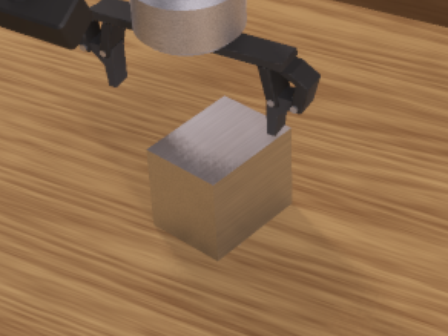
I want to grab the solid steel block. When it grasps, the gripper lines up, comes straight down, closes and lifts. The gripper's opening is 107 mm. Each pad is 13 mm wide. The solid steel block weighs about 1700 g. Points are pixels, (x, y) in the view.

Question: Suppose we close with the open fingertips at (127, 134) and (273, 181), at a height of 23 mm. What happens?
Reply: A finger hits the solid steel block on the way in.
